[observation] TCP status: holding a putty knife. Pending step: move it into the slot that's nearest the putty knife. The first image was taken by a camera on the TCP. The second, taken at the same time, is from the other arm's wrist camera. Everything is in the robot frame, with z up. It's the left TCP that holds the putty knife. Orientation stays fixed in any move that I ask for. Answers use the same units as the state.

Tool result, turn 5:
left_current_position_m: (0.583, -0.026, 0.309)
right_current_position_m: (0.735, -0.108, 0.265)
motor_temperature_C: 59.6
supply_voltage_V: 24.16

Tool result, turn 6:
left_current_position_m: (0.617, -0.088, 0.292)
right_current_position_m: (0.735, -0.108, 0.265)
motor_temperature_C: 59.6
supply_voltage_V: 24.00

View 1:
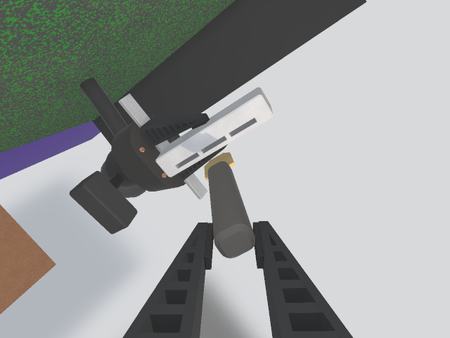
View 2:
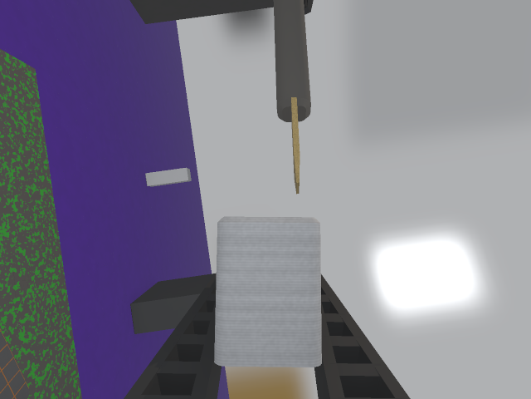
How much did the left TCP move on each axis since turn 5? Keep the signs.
(0.034, -0.062, -0.017)
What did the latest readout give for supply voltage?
24.00 V
